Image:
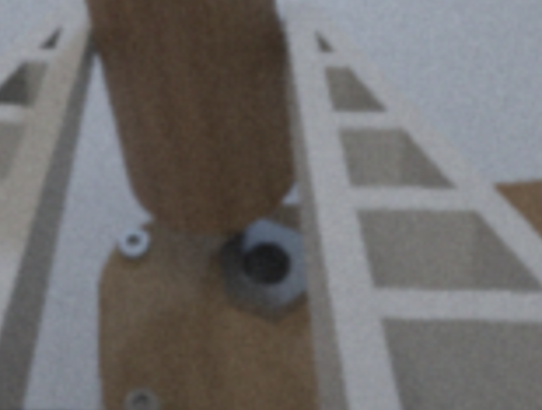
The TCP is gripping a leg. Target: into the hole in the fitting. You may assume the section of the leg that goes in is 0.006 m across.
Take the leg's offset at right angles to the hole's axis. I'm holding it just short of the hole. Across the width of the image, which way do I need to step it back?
To the right.
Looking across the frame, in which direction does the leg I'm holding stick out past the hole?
To the left.
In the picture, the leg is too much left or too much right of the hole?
Too much left
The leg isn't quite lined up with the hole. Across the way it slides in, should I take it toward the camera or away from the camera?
toward
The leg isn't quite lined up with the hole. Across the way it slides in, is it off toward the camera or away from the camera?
away
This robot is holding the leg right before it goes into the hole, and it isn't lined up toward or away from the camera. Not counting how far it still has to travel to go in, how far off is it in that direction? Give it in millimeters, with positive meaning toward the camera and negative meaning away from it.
-7 mm
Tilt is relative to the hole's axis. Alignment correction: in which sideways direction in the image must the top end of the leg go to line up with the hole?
Right
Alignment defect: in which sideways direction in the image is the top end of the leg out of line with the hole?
Left
